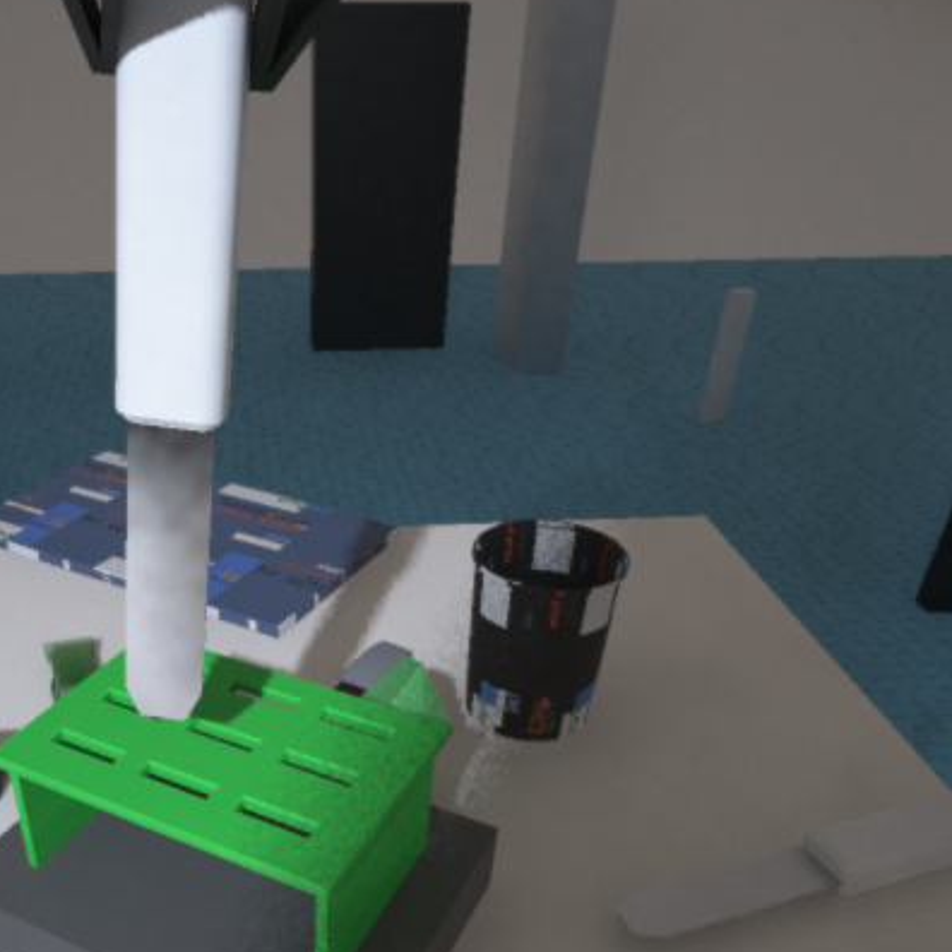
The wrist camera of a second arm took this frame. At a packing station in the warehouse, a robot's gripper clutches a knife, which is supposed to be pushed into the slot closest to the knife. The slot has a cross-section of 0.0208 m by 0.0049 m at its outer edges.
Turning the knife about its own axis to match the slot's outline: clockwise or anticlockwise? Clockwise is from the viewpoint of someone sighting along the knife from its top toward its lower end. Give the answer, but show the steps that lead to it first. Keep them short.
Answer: Across its lower end, its midline runs from (141, 713) to (185, 719)
Matched to the slot, that would run from (145, 709) to (181, 724)
So it's rolled about 24° anticlockwise
Answer: clockwise
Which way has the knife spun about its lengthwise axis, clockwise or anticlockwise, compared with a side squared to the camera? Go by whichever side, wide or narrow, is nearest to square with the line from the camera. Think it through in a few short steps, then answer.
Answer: Across its lower end, its midline runs from (141, 713) to (185, 719)
Square to the camera, that would run from (140, 715) to (185, 717)
So it's rolled about 10° clockwise
Answer: clockwise
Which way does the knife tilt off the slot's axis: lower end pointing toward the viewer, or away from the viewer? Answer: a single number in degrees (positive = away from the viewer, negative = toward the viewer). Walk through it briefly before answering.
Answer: If it were straight, the knife would be seen about 54° from end-on
It's seen about 57° from end-on
Its top leans 57 - 54 = 3° away from the viewer, so its lower end points toward the viewer
Answer: -3
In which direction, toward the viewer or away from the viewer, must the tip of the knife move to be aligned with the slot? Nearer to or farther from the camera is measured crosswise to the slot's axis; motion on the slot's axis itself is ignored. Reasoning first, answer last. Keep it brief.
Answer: Lower end at (163, 716), slot at (176, 779)
Gap along the axis ≈ 23.3 mm
Pushed straight in, it lands at (170, 791)
Its miss has a component of 11.6 px toward the viewer
Scale that way ≈ 2.52 px/mm
Offset = 11.6 / 2.52 = 4.6 mm
Answer: away
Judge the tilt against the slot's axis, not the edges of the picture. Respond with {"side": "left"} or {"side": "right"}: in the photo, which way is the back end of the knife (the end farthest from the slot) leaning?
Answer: {"side": "right"}
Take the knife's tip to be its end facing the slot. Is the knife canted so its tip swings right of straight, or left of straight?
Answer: Left
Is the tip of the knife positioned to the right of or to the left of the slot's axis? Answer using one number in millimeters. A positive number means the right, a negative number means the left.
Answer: -1.8
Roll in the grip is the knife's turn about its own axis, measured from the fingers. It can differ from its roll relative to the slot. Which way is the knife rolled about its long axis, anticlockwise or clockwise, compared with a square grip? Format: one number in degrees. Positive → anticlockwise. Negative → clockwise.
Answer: -14
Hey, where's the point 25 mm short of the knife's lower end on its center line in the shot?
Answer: (166, 623)
